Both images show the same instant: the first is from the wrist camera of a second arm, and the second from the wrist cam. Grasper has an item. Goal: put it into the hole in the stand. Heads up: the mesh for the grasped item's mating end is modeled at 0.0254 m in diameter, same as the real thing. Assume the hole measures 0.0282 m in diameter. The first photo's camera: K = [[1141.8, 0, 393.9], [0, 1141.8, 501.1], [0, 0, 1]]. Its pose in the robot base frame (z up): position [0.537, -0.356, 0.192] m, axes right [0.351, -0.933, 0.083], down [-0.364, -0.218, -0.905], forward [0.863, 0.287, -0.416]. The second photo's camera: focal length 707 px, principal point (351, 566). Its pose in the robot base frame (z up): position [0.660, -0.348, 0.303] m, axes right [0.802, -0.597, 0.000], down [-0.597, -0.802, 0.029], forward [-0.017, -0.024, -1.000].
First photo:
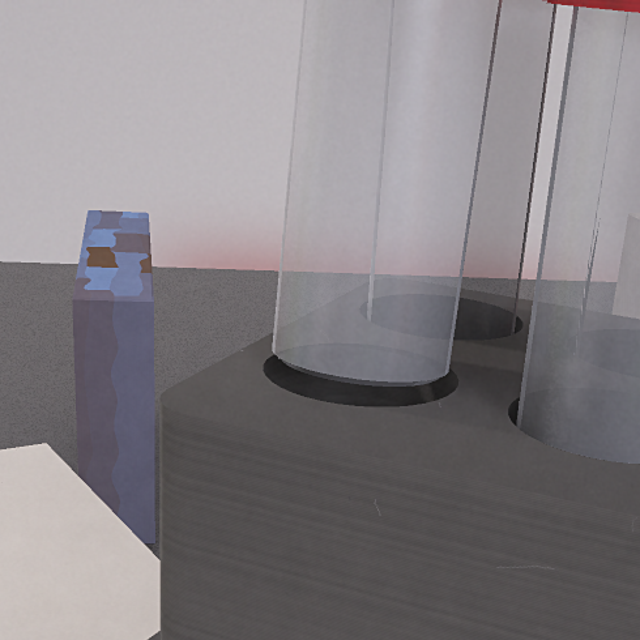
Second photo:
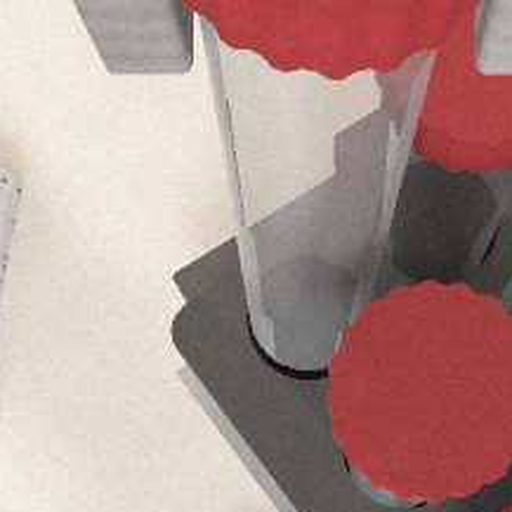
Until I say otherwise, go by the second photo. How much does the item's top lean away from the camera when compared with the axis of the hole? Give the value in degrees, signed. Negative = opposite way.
1.8
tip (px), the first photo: (360, 364)
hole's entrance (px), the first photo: (361, 372)
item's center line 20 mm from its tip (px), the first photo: (376, 223)
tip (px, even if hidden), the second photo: (307, 315)
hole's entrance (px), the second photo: (308, 318)
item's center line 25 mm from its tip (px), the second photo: (309, 267)
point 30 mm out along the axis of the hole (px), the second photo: (298, 265)
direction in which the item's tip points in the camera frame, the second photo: [-0.08, 0.02, 1.00]
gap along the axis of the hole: 1 mm
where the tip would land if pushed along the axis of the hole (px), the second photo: (307, 317)
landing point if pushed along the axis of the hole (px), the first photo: (359, 372)
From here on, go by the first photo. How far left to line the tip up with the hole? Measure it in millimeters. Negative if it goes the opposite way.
0
